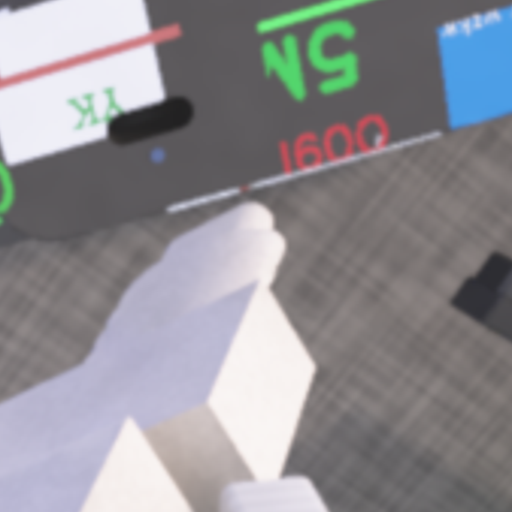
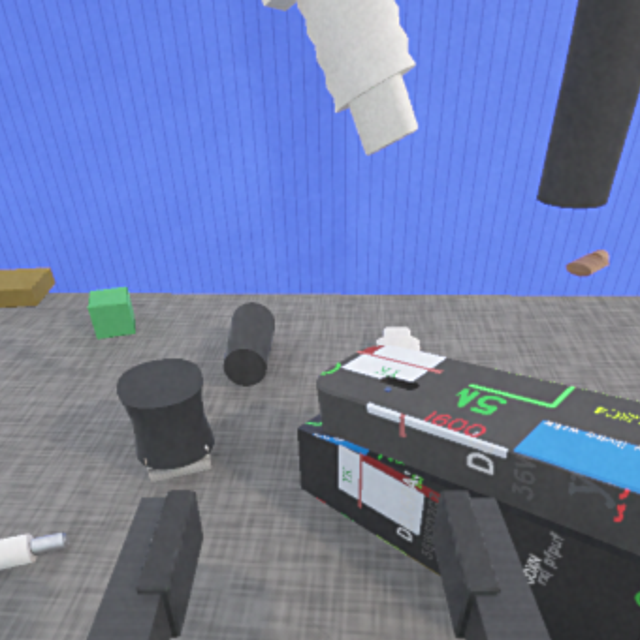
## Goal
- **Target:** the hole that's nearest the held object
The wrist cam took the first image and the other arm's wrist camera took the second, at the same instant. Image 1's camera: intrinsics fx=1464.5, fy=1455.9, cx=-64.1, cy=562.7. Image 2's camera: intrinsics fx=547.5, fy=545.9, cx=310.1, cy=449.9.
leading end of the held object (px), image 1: [219, 237]
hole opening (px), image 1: [149, 121]
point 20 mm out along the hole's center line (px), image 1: [164, 151]
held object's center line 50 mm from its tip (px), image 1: [107, 459]
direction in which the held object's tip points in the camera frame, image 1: [0.35, -0.56, 0.75]
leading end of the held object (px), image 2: [391, 143]
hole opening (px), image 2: [399, 382]
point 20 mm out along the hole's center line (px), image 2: [395, 319]
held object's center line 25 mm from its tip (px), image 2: [352, 24]
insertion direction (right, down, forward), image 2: [0.13, 0.82, 0.55]
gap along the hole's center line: 63 mm
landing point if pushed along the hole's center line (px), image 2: [402, 384]
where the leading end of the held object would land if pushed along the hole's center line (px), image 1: [160, 120]
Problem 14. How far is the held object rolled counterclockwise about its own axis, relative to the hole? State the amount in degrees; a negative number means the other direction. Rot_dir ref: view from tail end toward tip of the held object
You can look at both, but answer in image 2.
+18
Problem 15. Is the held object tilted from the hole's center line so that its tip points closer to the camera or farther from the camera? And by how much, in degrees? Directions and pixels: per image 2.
closer, 11 degrees
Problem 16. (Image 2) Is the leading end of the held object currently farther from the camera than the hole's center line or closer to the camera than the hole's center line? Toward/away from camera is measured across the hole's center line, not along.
closer
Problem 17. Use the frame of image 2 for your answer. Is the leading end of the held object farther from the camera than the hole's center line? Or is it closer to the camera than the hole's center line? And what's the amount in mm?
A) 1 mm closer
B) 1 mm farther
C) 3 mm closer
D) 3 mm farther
A
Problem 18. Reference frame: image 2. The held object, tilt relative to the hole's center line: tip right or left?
right
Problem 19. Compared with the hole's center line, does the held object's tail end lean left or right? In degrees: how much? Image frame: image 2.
left, 17 degrees
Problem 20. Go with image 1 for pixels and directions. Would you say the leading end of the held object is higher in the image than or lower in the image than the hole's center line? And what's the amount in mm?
0 mm
